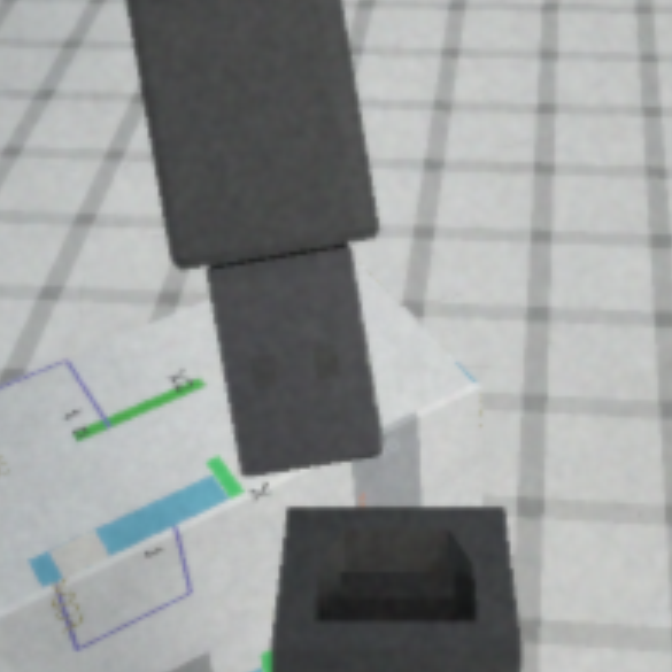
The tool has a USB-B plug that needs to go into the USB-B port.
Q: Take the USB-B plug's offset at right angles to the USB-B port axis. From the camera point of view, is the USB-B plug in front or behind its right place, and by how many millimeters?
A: Behind, 6.0 mm

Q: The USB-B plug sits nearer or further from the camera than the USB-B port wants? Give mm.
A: Further, 6.0 mm.

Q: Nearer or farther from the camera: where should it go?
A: nearer

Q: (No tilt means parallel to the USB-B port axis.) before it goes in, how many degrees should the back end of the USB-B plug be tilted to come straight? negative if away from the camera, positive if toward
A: +25°

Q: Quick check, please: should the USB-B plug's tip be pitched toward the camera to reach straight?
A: No

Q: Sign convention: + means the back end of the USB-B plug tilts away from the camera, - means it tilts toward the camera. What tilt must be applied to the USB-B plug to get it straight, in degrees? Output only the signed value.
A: -25

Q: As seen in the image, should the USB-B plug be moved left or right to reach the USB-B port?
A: Right

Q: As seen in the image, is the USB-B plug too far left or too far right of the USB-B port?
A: Too far left

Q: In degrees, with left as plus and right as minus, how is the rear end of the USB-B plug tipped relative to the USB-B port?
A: +8°
